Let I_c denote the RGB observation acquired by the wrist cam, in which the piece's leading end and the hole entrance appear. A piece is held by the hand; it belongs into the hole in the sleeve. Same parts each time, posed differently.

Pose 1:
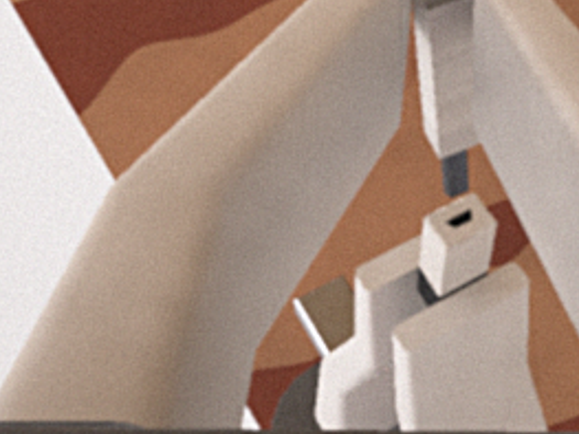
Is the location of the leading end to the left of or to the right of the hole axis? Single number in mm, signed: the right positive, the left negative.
-1

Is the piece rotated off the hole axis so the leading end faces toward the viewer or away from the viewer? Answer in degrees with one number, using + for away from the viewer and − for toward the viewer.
-1

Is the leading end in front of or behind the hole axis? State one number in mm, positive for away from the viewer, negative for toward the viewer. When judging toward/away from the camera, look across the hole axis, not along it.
1
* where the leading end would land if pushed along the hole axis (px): [455, 212]

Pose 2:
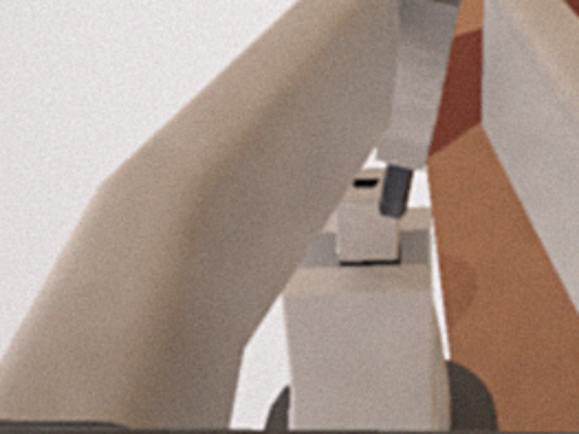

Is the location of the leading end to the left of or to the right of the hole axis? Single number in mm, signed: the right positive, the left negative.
4

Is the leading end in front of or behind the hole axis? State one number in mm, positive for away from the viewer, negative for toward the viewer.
-8
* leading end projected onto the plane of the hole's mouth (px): [391, 221]

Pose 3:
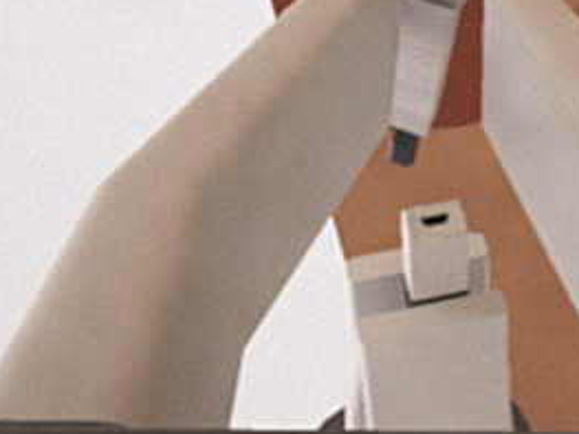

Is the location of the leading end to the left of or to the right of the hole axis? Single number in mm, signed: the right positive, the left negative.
-5

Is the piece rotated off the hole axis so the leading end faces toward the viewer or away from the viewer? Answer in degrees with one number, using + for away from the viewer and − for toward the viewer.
12

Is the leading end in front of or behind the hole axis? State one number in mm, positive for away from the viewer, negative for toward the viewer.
7
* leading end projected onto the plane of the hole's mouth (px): [401, 186]

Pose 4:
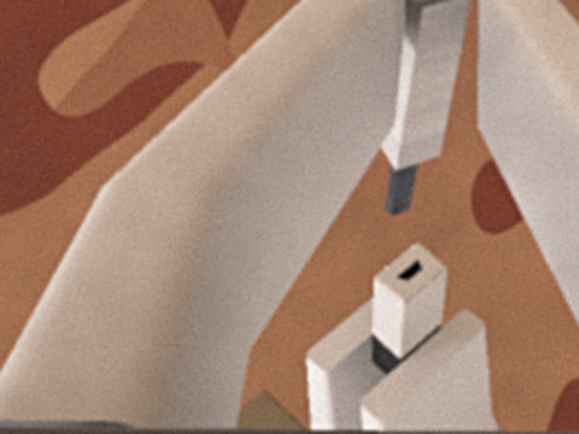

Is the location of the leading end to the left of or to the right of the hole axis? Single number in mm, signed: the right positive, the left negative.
-2

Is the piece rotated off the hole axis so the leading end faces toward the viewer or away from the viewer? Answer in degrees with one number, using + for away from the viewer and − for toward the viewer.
0

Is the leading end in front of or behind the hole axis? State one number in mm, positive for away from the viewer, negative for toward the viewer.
3
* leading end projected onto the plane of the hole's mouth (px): [396, 256]

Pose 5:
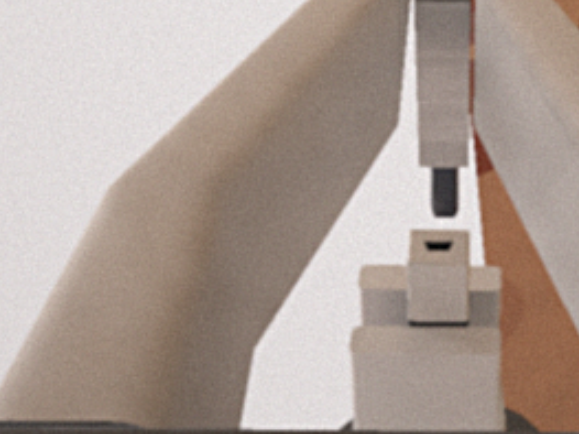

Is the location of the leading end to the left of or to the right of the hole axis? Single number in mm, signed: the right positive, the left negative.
1

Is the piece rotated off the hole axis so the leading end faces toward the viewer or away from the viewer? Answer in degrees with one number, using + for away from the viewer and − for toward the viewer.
0
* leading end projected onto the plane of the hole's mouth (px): [445, 245]

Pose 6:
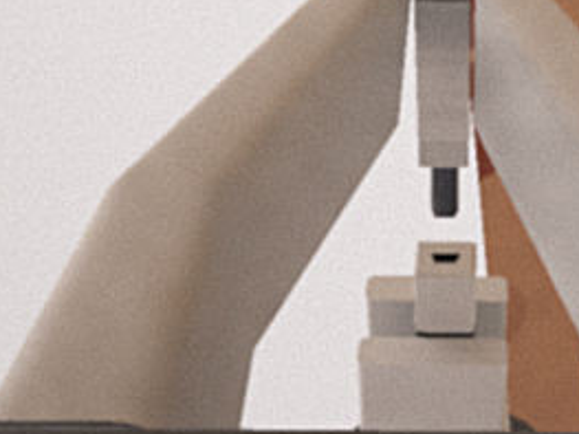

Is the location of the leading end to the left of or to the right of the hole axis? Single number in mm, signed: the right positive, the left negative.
0

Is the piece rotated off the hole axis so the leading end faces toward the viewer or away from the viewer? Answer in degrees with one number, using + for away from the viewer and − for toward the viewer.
0

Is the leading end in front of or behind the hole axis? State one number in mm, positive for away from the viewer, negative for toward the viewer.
0
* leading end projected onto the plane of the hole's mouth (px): [445, 258]

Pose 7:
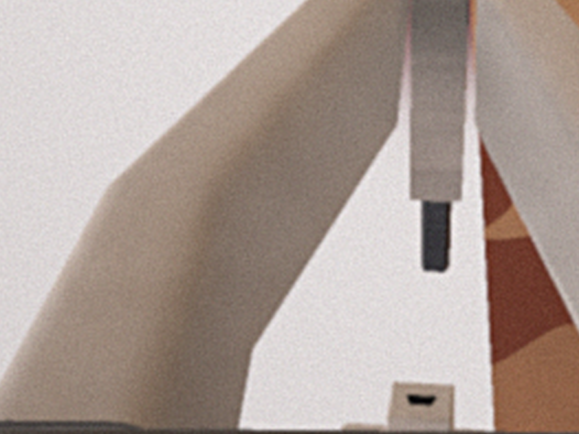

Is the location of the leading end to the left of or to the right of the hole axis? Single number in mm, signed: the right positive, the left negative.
2

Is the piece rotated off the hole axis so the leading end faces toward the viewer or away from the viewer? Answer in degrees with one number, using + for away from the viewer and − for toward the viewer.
-4

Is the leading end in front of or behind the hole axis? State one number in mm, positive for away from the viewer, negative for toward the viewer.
4
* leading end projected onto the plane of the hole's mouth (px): [434, 379]

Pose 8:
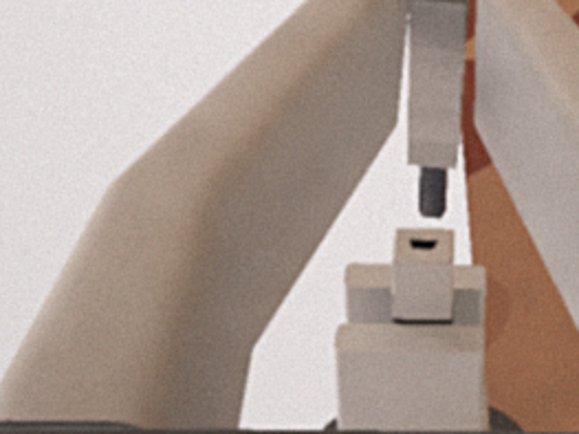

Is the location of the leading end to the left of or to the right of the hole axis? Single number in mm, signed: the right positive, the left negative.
1

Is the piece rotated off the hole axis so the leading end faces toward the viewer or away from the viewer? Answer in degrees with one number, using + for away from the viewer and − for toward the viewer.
0

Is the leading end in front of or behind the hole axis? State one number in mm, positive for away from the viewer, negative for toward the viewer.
-2
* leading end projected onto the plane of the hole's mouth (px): [431, 252]
